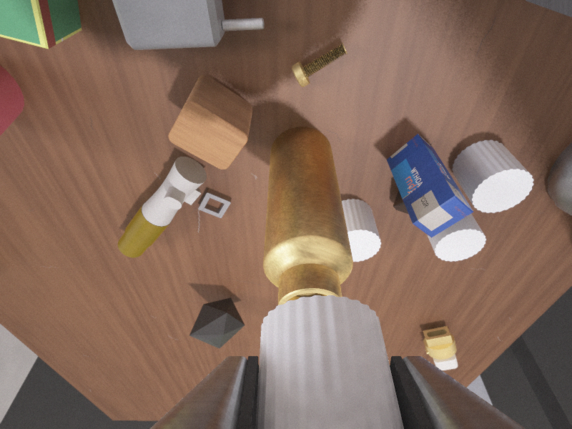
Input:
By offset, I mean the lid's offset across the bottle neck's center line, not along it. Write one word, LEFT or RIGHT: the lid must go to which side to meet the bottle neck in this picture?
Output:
LEFT
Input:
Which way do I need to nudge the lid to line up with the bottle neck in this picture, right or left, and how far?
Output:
Left, 2 mm
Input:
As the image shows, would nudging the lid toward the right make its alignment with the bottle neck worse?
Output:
Yes
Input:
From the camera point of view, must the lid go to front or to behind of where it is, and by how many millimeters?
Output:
To behind, 27 mm
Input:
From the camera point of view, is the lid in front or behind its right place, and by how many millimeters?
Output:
In front, 27 mm
